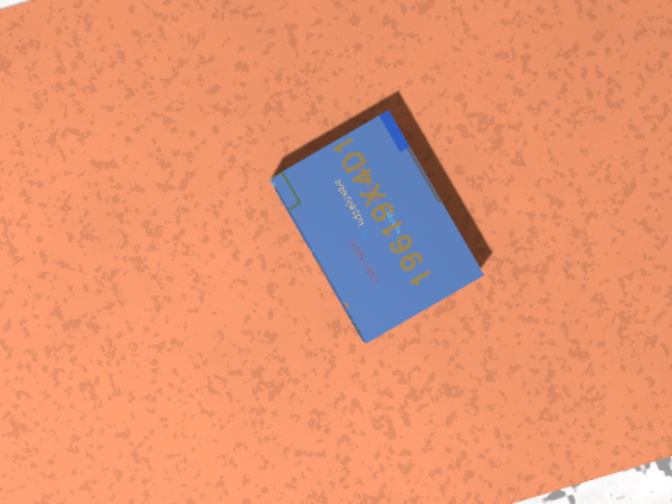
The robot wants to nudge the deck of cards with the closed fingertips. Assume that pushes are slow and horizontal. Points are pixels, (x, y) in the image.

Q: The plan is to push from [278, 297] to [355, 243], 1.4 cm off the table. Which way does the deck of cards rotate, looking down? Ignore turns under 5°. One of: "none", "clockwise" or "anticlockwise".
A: none
